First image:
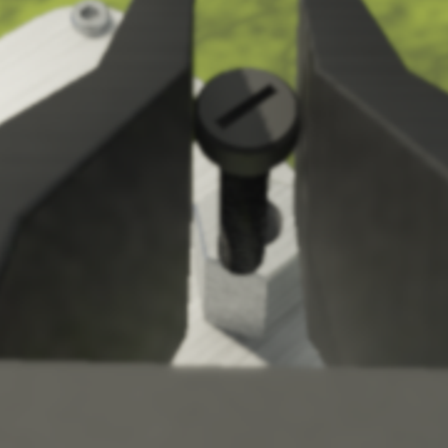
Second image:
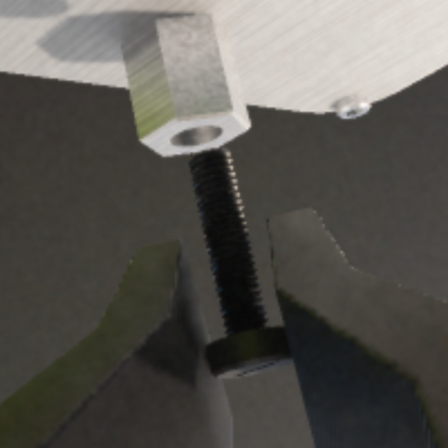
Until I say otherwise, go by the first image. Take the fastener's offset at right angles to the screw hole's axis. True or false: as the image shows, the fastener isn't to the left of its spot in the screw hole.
False
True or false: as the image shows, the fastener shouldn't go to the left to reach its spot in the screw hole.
True
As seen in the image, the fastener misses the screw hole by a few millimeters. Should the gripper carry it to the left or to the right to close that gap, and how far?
To the right, 1.2 mm
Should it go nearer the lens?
No
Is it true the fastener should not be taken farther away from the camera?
No
